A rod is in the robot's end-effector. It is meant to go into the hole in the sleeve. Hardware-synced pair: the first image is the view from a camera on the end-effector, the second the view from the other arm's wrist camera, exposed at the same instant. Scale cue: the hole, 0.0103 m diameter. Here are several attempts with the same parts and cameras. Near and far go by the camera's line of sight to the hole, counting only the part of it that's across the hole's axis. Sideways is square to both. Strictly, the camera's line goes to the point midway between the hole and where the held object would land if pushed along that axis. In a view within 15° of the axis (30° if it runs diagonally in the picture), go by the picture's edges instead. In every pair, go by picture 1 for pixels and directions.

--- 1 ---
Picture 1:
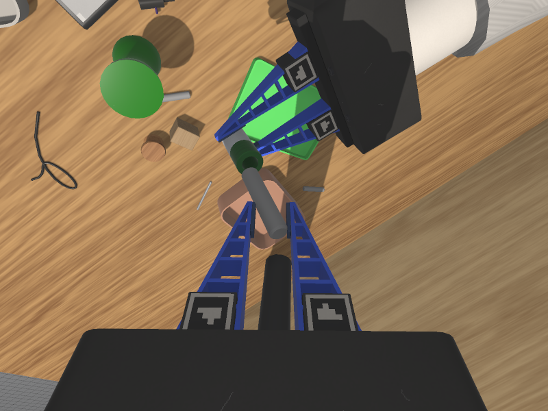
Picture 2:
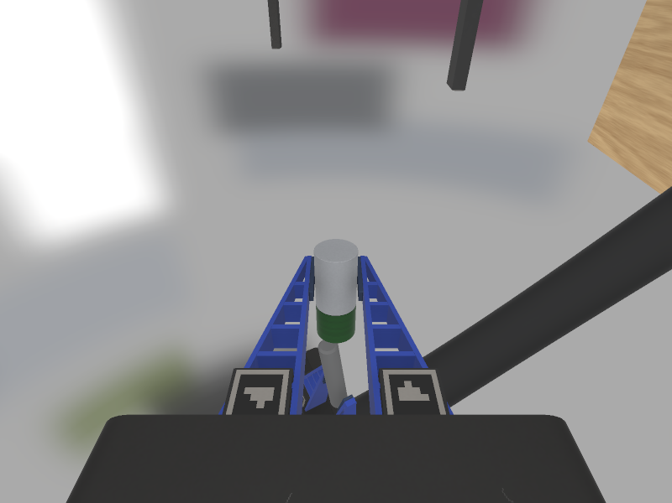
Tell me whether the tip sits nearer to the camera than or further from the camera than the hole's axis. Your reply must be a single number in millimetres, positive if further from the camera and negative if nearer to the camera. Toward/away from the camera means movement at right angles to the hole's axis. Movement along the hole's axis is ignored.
-3.6

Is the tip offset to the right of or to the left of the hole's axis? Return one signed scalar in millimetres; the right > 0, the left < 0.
-3.4

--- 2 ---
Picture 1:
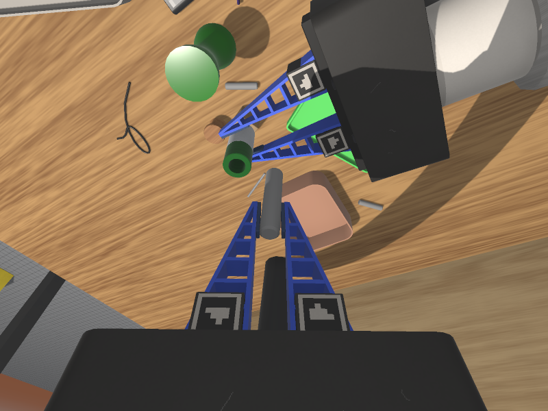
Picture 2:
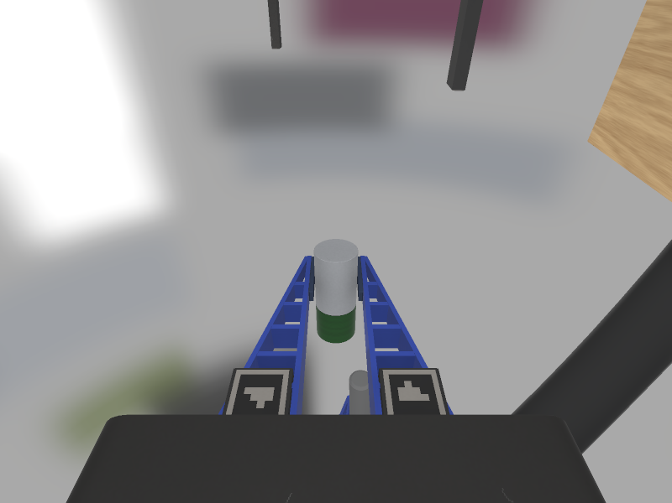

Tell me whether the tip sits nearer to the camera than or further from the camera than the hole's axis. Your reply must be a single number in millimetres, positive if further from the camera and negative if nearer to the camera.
-2.7

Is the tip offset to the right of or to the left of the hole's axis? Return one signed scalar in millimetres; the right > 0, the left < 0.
22.4

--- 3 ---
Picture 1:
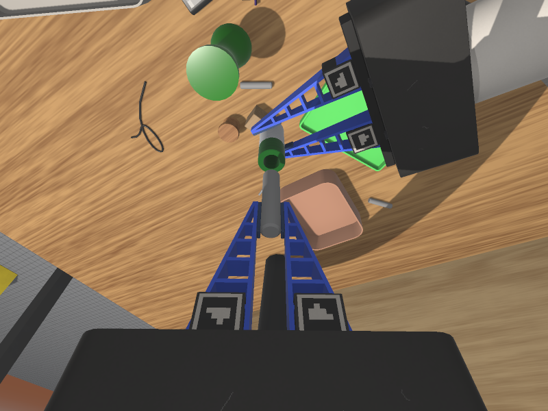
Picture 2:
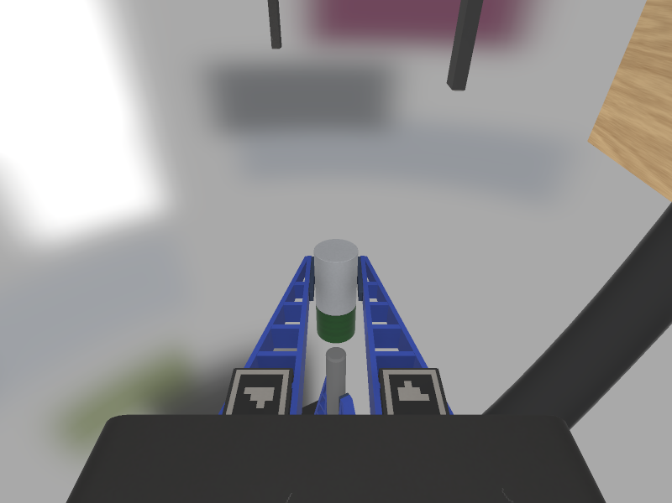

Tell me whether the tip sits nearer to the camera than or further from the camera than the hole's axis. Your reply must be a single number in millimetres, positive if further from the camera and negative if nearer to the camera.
0.0

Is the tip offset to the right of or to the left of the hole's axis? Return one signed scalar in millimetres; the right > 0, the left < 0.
0.0

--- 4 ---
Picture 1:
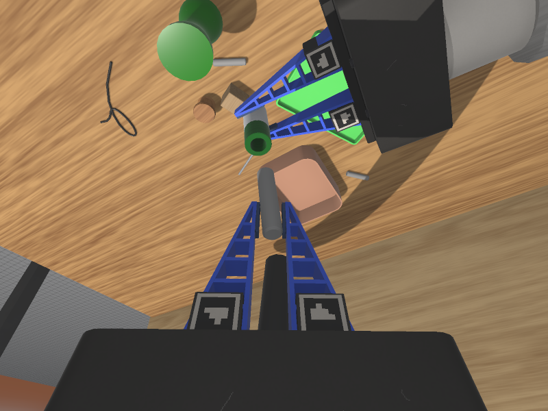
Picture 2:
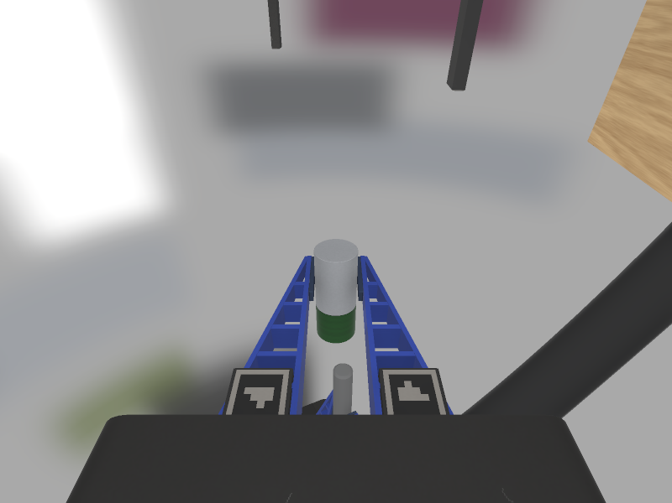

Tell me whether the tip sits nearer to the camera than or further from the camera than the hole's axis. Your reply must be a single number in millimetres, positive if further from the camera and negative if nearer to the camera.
2.8

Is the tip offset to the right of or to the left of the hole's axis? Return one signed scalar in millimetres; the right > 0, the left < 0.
2.2

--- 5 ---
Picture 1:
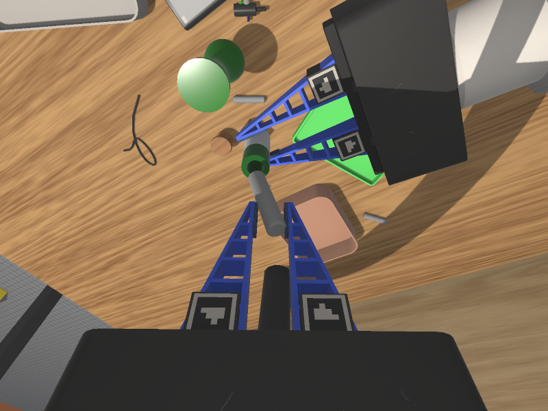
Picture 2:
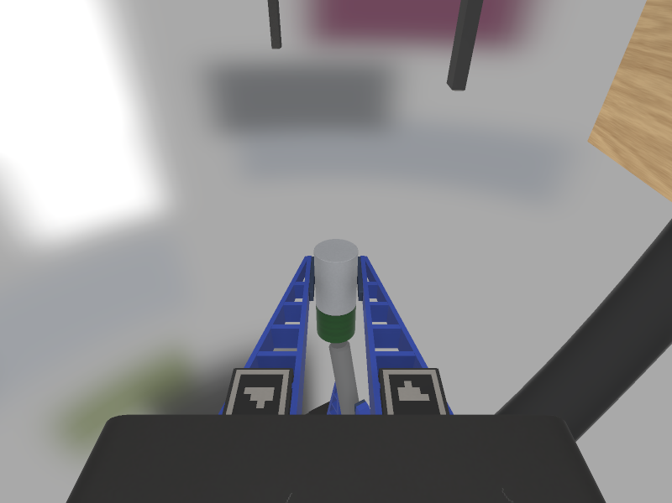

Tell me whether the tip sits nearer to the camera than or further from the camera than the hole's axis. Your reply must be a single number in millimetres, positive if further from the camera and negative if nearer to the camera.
1.0

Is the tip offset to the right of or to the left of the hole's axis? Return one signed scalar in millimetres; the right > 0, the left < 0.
0.9

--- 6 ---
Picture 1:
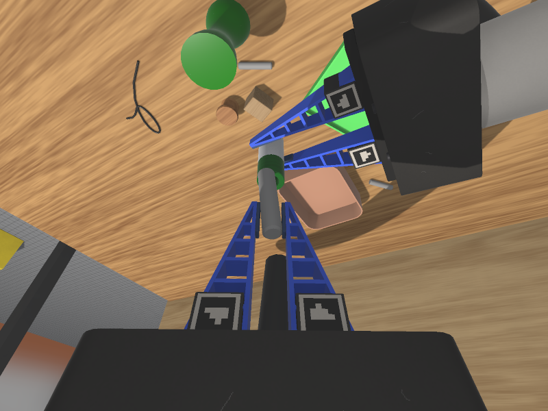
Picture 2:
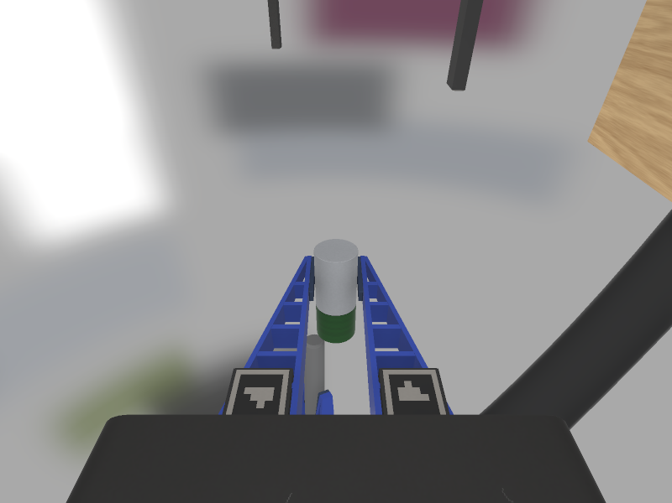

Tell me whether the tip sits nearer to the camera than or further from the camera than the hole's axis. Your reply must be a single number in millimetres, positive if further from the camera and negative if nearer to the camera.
-9.7

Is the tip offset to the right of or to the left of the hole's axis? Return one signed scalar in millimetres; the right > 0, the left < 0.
-2.9
